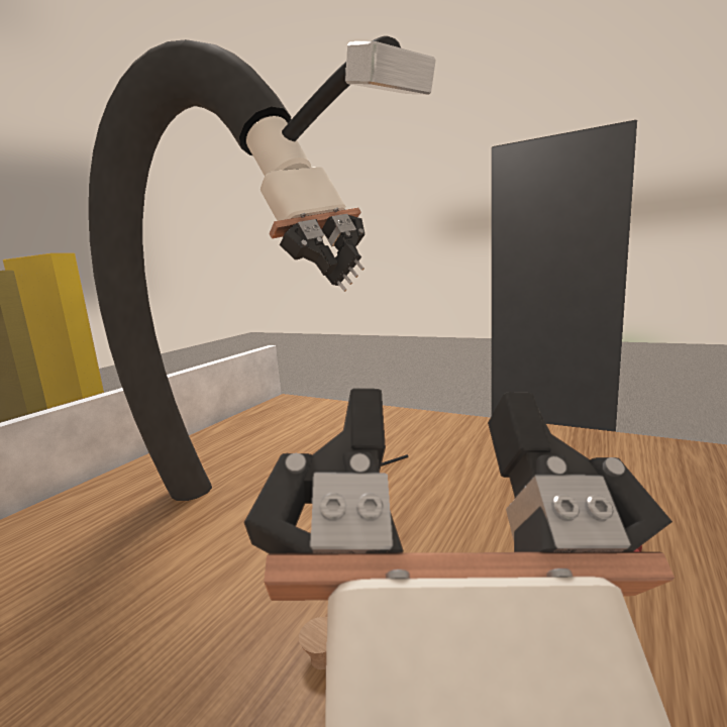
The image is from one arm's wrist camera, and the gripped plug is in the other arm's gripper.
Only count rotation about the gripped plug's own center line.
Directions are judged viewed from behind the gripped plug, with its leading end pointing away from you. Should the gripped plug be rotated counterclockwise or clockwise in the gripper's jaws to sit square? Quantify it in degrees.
Clockwise, 26.1 deg

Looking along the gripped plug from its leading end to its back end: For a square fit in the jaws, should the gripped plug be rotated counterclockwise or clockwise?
Counterclockwise
